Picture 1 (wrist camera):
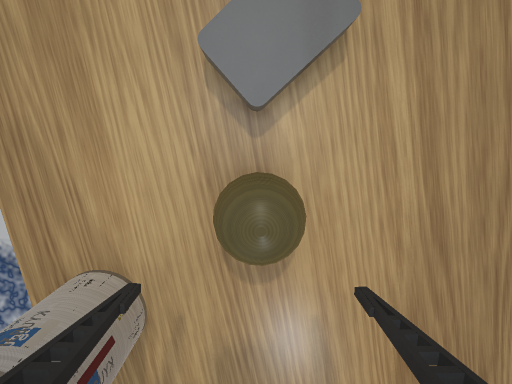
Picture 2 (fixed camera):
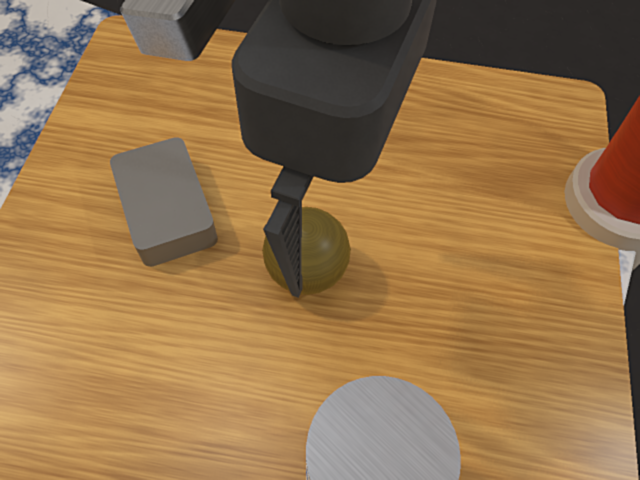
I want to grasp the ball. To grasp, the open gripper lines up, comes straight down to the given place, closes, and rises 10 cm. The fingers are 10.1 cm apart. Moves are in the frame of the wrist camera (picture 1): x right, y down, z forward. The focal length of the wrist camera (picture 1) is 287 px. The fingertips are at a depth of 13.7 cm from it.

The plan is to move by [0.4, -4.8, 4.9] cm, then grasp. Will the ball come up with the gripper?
No
